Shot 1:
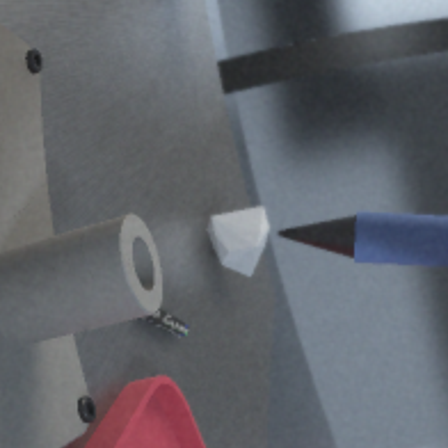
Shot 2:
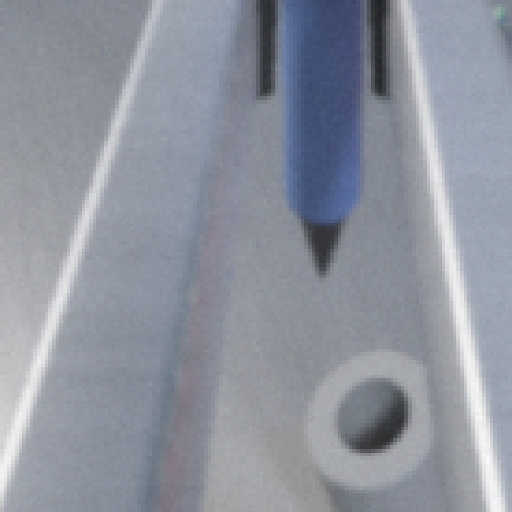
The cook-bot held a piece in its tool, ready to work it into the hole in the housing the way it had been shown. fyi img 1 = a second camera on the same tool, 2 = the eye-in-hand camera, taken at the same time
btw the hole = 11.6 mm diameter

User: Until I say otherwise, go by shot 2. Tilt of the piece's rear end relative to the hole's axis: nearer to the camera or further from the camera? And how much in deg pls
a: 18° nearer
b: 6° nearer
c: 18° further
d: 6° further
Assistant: b

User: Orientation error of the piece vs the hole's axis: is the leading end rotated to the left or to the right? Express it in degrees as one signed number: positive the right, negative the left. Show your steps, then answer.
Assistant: Leading end at (322, 274)
30 mm back along its center line: (322, 111)
If it were straight, that would be at (262, 114)
The difference has a component of 57.0 px to the right
At about 7.74 px/mm, that's 57.0 / 7.74 = 7.4 mm
Its rear end leans asin(7.4 / 30) = 14° that way, so its leading end points to the left
=> -14

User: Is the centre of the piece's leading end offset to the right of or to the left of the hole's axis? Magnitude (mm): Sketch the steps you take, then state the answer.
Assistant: Leading end at (322, 274), hole at (372, 415)
Gap along the axis ≈ 29.9 mm
Pushed straight in, it lands at (375, 414)
Its miss has a component of 3.0 px to the right
Scale that way ≈ 6.85 px/mm
Offset = 3.0 / 6.85 = 0.4 mm
=> right, 0.4 mm
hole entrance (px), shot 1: (143, 263)
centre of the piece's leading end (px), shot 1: (278, 233)
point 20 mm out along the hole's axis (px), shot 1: (231, 241)
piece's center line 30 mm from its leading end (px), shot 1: (425, 240)
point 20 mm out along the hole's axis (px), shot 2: (337, 323)
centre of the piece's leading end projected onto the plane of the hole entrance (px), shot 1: (144, 265)

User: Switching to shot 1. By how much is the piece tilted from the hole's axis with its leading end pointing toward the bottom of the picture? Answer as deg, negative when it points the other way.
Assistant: -15

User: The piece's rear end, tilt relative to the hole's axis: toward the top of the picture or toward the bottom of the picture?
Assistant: down
